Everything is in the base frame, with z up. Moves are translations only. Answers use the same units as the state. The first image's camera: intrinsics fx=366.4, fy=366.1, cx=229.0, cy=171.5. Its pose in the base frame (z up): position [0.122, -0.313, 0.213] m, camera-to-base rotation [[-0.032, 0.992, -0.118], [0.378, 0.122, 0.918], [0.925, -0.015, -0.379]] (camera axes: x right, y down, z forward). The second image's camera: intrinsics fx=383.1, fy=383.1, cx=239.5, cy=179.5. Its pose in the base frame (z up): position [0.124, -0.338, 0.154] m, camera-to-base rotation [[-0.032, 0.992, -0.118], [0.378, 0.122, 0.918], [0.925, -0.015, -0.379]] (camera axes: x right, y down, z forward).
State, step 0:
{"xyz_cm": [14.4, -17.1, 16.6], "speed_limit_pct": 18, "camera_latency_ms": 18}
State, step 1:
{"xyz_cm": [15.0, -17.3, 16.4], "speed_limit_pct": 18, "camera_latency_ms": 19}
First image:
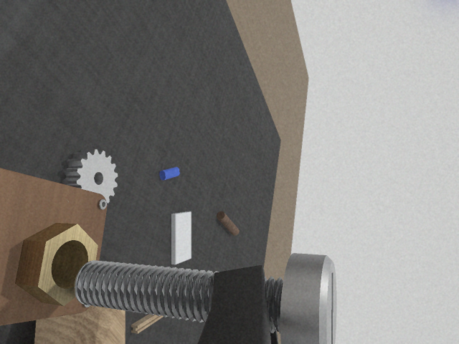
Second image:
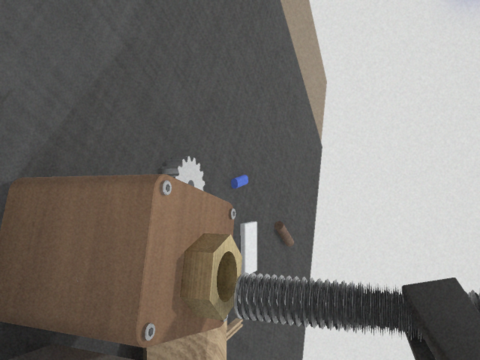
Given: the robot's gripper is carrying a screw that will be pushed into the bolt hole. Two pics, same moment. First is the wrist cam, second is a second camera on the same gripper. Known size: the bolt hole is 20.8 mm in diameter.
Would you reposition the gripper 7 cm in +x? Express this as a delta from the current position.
[7.0, 0.0, 0.0]

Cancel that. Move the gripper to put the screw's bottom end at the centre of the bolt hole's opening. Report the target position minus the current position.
[-0.9, -0.9, -0.3]

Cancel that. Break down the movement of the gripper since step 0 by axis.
[0.6, -0.2, -0.2]

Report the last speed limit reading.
18%
